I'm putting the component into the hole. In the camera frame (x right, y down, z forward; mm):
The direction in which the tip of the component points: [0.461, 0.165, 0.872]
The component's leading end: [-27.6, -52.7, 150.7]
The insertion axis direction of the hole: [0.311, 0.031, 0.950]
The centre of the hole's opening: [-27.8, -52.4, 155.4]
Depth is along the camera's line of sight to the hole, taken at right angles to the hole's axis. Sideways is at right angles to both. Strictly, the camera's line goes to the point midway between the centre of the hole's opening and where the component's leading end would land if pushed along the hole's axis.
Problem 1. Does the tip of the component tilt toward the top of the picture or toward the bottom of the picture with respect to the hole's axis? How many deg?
0 deg

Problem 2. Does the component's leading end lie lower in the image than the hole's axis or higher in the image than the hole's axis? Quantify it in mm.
Higher, 1.2 mm

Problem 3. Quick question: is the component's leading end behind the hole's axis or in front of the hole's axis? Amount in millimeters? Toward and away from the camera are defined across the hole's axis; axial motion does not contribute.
In front, 1.3 mm

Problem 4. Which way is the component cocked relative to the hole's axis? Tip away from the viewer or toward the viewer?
Toward
